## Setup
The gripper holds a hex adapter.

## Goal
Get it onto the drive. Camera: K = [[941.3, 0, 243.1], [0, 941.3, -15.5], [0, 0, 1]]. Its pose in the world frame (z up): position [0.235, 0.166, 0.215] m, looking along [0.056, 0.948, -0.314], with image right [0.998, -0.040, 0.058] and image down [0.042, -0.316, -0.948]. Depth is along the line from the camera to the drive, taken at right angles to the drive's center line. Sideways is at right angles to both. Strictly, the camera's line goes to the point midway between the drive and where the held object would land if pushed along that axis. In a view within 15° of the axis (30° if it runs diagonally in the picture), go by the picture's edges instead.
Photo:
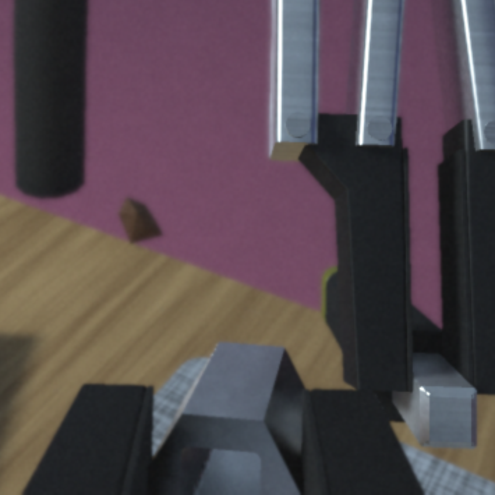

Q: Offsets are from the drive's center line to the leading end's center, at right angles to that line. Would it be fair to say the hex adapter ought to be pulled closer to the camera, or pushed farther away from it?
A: pushed

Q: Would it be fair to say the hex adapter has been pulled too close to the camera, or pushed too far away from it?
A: pulled

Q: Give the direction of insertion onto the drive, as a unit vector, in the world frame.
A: [0.04, 0.88, -0.47]

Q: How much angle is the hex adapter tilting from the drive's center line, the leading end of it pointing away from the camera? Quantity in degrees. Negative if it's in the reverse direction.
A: -1

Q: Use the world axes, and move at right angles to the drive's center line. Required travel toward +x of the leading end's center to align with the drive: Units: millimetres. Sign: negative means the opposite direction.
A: 33.1

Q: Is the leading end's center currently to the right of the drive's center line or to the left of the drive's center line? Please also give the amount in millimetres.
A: left, 27.5 mm

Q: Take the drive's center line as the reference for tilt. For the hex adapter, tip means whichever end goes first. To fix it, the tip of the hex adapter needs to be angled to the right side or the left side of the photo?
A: It needs to be angled to the left side.

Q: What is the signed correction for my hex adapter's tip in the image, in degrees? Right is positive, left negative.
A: -10°

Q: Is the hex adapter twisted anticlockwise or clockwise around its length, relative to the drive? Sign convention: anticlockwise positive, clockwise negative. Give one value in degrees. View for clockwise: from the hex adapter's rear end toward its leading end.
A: 0

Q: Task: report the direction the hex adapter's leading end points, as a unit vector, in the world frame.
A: [0.19, 0.91, -0.37]
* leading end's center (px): (250, 402)
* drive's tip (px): (450, 419)
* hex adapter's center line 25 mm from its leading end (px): (225, 473)
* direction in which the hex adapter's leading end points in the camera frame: [0.13, 0.07, 0.99]
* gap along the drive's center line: 9.3 mm
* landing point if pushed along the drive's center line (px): (248, 387)
